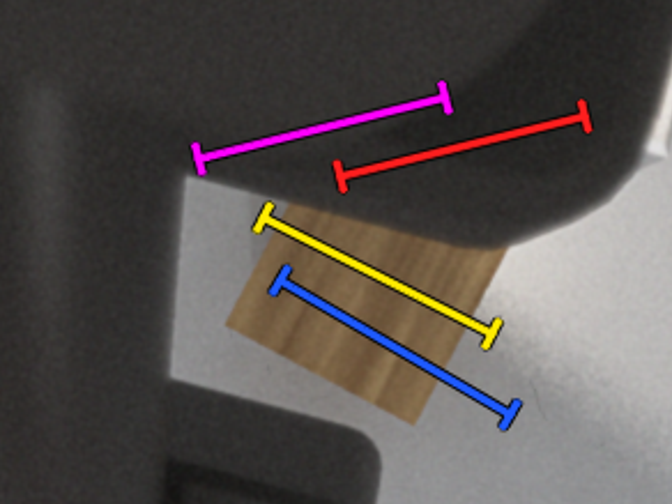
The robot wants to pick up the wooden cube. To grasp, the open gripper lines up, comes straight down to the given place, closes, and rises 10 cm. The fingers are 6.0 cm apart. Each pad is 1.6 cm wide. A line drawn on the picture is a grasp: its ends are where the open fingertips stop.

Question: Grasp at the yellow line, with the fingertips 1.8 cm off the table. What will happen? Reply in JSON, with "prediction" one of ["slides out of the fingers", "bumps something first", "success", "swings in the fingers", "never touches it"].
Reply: {"prediction": "success"}
